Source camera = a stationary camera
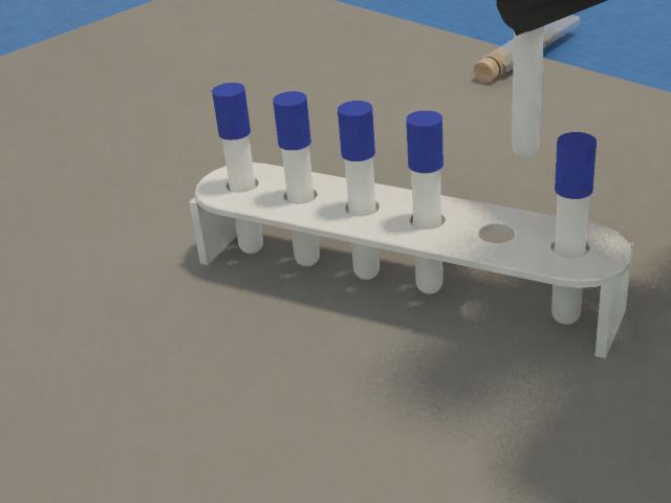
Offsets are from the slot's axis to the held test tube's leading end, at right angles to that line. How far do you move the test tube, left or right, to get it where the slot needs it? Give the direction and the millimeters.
8 mm left

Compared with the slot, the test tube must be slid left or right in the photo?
Left

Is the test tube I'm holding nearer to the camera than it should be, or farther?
It's farther than it should be.

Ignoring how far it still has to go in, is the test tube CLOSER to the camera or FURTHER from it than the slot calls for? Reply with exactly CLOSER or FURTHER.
FURTHER

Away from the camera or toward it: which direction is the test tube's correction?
Toward the camera.
